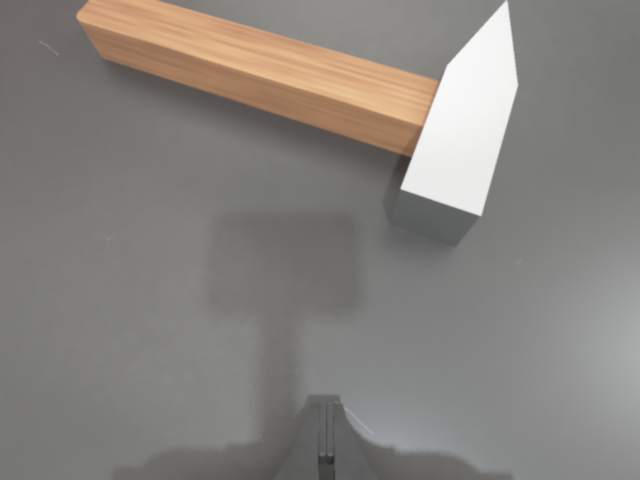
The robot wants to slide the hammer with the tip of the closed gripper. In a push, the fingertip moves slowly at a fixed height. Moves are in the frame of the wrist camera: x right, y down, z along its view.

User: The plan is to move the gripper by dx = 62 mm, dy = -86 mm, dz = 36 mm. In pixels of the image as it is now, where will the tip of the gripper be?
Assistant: (472, 167)

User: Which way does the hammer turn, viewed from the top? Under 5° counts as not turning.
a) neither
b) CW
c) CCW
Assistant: c

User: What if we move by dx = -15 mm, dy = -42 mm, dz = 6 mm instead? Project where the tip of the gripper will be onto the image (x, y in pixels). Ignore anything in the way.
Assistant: (282, 278)
